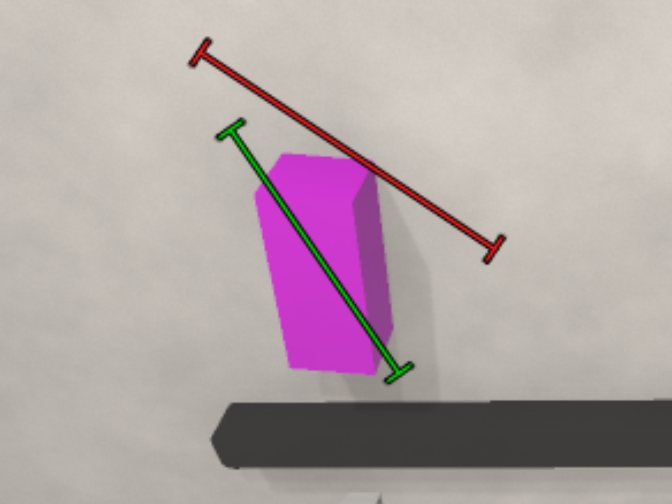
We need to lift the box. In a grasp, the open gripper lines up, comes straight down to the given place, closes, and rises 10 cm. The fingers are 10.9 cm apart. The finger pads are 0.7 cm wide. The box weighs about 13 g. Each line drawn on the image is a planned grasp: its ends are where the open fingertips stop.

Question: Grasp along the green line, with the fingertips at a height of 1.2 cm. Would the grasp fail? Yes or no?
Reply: No
